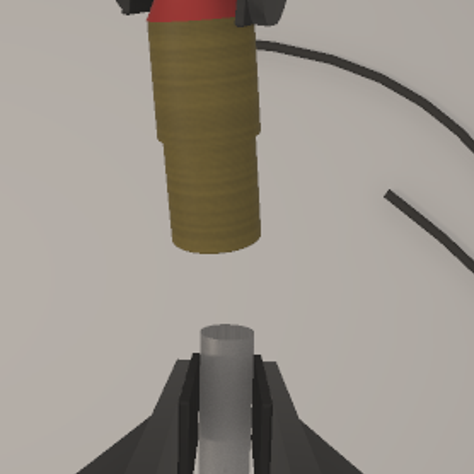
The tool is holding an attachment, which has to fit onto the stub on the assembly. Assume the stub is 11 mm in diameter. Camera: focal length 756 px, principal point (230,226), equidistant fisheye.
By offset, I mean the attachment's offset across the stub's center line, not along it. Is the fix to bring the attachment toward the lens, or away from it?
Away from the lens, 3.1 mm.

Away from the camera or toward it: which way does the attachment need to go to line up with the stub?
away

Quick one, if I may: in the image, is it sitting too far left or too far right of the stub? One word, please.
left

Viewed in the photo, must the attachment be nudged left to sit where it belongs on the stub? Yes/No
No

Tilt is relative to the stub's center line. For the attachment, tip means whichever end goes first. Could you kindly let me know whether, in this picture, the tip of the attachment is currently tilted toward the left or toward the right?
The tip is tilted toward the right.

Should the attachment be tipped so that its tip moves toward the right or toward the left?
Its tip should move toward the left.

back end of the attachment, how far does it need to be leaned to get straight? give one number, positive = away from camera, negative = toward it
+11°

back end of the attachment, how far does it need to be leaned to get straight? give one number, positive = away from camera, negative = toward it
+11°

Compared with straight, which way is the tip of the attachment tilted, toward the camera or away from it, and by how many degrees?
Away from the camera, 11°
